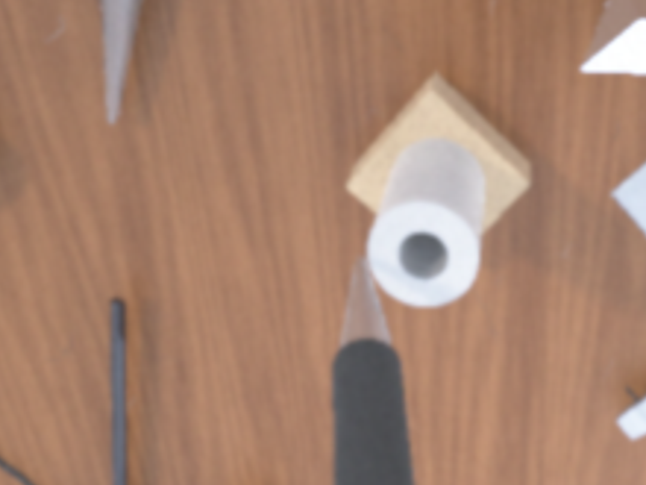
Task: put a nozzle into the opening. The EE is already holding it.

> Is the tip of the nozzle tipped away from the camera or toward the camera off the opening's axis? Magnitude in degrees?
toward, 1°
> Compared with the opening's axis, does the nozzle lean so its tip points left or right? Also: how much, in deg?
left, 10°
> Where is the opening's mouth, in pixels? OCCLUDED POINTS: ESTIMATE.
[423, 256]
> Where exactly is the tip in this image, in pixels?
[360, 260]
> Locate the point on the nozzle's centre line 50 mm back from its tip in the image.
[370, 418]
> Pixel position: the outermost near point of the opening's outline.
[430, 232]
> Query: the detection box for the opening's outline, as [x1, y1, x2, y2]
[397, 231, 449, 279]
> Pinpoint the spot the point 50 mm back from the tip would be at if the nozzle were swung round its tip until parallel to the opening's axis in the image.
[314, 400]
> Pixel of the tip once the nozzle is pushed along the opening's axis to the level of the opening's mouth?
[362, 256]
